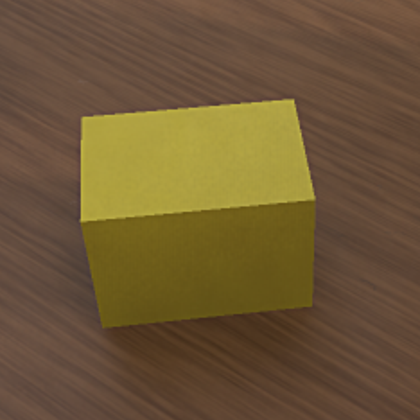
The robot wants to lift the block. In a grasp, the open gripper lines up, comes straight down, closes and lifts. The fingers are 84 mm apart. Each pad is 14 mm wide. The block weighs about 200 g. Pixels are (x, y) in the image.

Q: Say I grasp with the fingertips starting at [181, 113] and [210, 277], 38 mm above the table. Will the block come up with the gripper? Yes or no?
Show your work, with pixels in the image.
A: Way in: clear.
The fingers overlap it by 17 mm from their tips.
Width at the pads: 52 mm
Once gripped, the pads press on it head-on.
Weight: about 200 g
Center of mass: [198, 213], 1 mm horizontally from the middle of where it's gripped
The pads can hold that.
Answer: Yes
